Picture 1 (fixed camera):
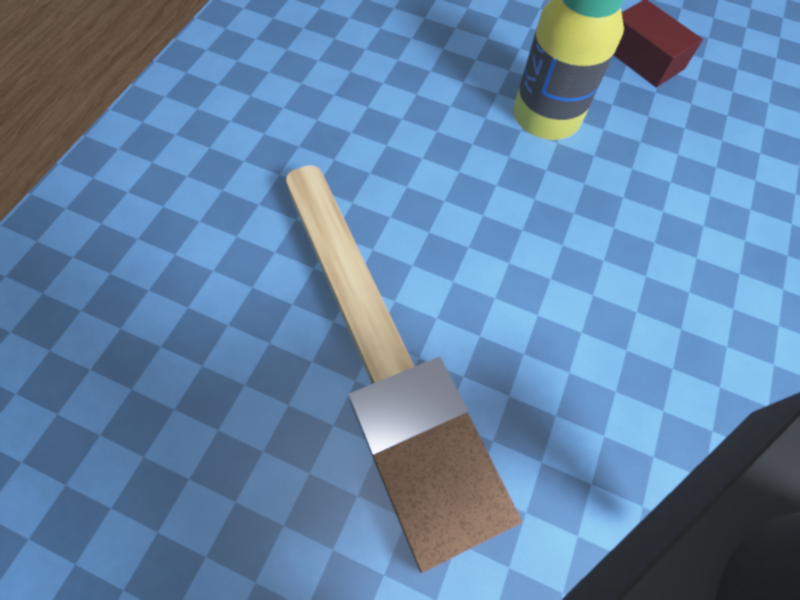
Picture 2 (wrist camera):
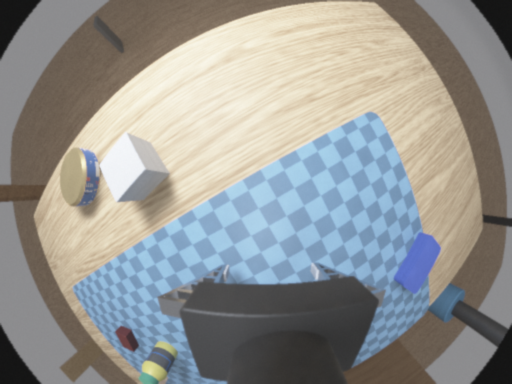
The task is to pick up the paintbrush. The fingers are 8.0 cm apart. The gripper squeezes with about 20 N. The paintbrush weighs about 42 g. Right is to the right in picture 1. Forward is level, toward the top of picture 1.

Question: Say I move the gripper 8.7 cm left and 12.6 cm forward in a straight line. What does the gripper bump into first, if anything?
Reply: Nothing
